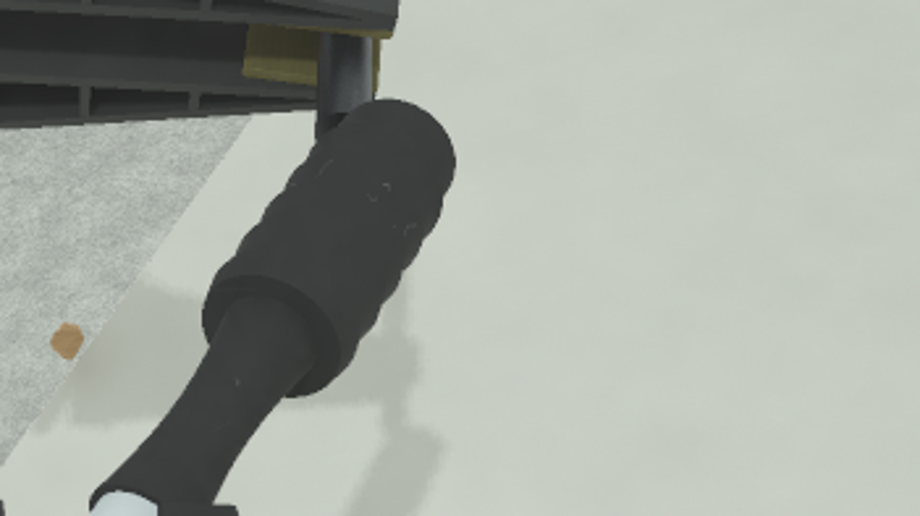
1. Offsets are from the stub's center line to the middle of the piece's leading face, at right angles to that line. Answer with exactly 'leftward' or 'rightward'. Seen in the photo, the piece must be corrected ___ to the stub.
leftward

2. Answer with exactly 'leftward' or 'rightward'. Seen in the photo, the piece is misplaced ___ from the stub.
rightward

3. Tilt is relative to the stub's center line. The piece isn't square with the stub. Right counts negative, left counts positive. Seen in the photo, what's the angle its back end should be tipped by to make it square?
-21°

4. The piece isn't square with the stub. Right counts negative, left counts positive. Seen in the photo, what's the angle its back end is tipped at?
21°

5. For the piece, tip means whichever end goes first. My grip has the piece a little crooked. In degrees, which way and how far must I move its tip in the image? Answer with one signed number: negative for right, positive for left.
21°

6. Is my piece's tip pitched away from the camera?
Yes.
